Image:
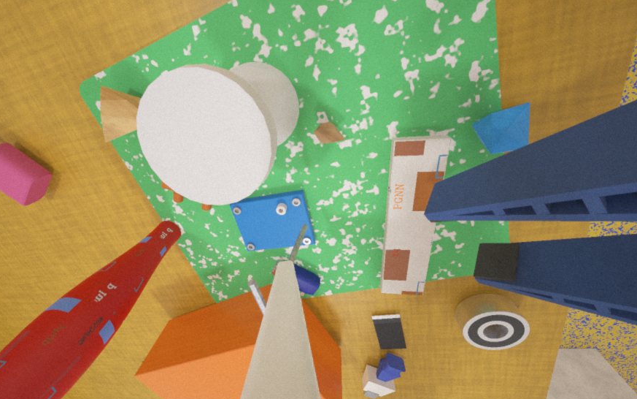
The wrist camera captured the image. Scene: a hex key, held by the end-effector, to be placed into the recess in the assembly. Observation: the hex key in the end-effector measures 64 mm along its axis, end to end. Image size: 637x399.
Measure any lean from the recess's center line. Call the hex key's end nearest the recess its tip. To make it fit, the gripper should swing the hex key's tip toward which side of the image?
Left

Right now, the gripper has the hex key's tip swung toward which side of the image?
Right

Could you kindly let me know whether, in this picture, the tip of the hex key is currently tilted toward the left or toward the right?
The tip is tilted toward the right.

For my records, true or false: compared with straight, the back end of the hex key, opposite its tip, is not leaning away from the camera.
False

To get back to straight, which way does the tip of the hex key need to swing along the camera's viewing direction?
Away from the camera

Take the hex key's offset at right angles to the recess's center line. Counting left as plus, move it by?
18.7 mm

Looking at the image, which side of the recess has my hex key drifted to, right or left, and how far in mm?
Right, 18.7 mm

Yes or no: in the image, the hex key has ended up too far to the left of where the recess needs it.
No

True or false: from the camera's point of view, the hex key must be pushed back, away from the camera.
True
